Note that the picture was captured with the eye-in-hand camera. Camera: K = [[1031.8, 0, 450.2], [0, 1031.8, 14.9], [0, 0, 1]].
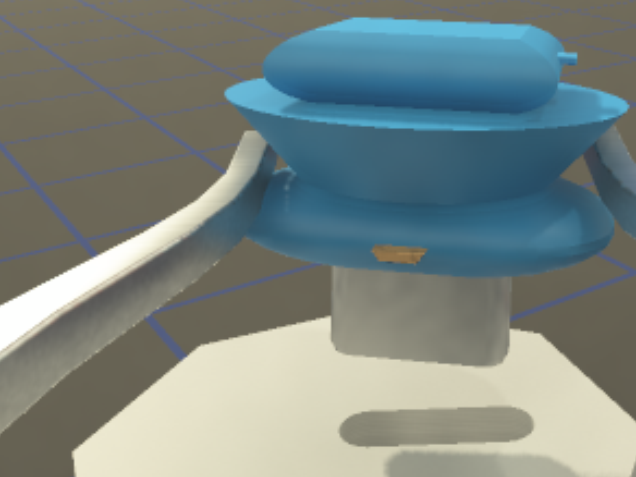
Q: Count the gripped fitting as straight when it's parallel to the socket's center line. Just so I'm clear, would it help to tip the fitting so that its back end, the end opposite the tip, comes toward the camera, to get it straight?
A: Yes
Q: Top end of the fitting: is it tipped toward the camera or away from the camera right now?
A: away
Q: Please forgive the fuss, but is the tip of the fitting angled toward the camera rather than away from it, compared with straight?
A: Yes
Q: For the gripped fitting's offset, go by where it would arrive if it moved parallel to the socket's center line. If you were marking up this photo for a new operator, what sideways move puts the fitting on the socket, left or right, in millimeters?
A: Right, 2.4 mm
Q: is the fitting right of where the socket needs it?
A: no
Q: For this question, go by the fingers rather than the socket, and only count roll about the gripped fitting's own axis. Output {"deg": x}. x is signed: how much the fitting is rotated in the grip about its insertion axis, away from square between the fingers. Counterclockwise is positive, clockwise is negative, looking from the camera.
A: {"deg": -9}
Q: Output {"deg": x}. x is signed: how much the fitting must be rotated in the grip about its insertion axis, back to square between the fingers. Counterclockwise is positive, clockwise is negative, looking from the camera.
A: {"deg": 9}
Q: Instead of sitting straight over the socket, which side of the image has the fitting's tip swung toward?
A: Left
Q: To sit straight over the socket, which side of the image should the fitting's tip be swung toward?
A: Right
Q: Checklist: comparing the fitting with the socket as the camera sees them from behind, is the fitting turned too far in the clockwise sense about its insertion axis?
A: Yes
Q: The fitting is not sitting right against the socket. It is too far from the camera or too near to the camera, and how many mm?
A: Too far from the camera, by 2.7 mm.
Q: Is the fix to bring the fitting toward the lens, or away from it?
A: Toward the lens, 2.7 mm.
